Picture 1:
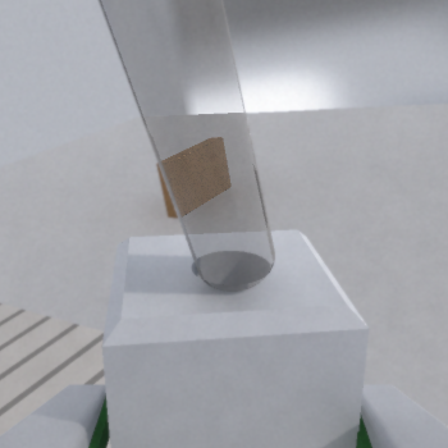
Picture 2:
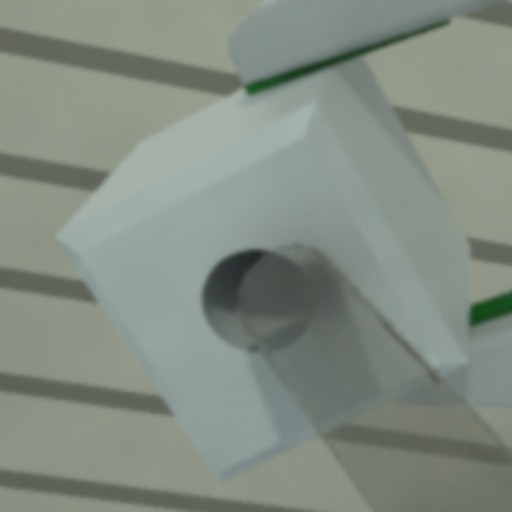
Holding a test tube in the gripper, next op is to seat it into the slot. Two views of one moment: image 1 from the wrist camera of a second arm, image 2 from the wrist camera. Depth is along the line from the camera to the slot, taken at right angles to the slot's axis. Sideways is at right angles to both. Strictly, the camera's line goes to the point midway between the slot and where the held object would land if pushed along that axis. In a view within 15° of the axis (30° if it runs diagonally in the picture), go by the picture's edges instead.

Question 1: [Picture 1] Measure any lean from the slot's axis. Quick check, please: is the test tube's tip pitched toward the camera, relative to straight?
No

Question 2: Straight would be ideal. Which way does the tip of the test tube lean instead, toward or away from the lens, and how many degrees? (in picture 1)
Away from the lens, 25°

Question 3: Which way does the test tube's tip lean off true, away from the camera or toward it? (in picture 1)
Away

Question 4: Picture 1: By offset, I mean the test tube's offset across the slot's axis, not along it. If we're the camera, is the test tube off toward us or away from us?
toward us

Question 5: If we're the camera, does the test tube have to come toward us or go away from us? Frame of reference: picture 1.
away from us

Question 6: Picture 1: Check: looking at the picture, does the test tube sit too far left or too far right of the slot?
Too far right

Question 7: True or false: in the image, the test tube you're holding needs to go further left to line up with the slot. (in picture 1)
True

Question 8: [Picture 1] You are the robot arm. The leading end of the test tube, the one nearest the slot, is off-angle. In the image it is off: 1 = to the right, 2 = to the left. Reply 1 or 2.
1

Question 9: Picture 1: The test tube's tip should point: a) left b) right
a
